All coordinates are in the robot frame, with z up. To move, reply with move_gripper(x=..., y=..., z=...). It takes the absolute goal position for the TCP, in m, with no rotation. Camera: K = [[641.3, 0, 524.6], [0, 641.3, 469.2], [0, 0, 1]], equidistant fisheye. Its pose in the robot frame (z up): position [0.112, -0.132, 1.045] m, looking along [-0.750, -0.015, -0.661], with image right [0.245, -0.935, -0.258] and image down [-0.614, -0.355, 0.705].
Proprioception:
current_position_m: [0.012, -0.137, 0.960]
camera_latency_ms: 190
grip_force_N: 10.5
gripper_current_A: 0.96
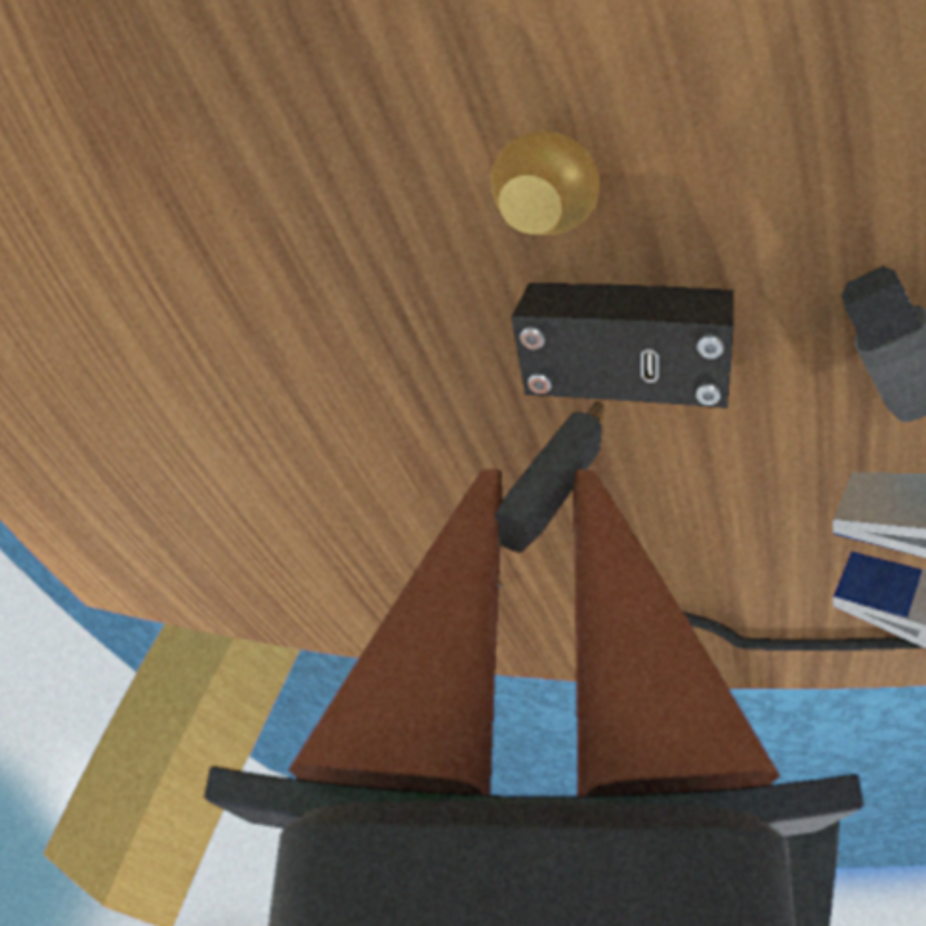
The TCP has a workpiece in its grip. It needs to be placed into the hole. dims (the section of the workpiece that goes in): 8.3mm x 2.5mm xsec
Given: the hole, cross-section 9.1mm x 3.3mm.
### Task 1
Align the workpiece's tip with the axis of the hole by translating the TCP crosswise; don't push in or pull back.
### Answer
move_gripper(x=0.011, y=-0.147, z=0.960)

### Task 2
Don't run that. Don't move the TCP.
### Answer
move_gripper(x=0.012, y=-0.137, z=0.960)
